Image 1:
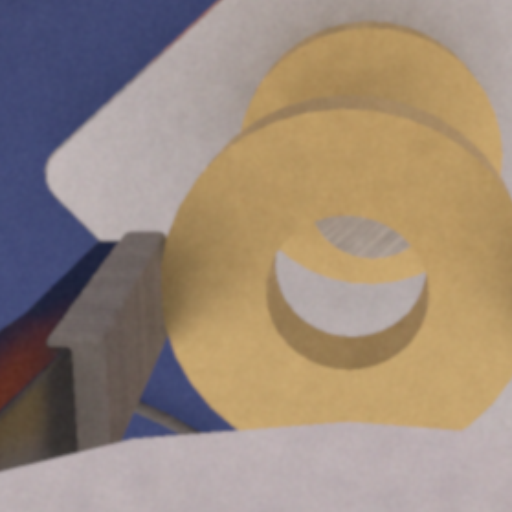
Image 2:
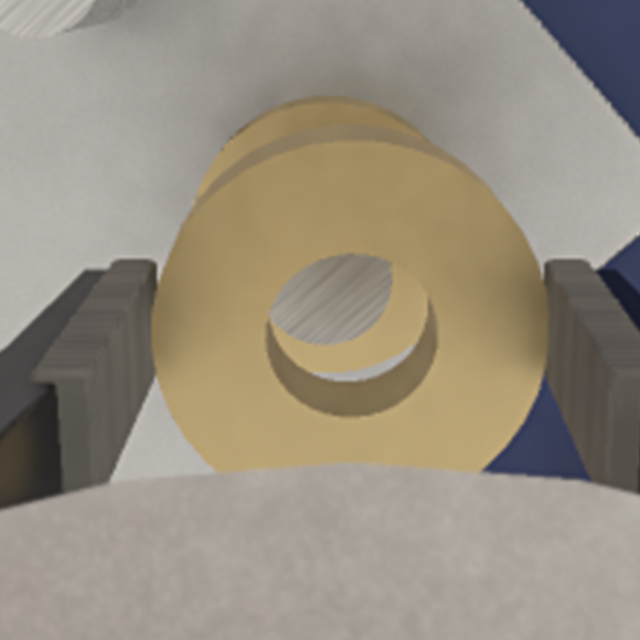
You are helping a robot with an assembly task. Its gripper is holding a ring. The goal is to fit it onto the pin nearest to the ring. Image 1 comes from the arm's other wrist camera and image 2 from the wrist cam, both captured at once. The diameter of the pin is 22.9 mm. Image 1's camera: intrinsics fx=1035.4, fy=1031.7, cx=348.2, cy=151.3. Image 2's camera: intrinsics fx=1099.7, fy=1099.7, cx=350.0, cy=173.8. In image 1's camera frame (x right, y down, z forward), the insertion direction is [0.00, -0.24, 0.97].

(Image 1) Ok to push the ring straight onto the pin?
Not yet. Swing the ring's rear end 2° to the right, pivoting on its leading end. Move the ring 4.2 mm to the right and 3.3 mm toward the viewer. Then slide it straight on.
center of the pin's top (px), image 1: x=373, y=197
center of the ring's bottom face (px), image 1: x=350, y=265
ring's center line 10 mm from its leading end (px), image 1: x=347, y=287
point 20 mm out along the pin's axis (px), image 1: x=376, y=233
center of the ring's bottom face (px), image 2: x=348, y=306
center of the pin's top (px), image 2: x=324, y=280
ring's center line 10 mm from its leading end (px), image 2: x=351, y=330
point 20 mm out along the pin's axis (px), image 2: x=321, y=317
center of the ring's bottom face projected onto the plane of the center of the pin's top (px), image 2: x=348, y=260
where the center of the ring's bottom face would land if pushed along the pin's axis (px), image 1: x=350, y=216
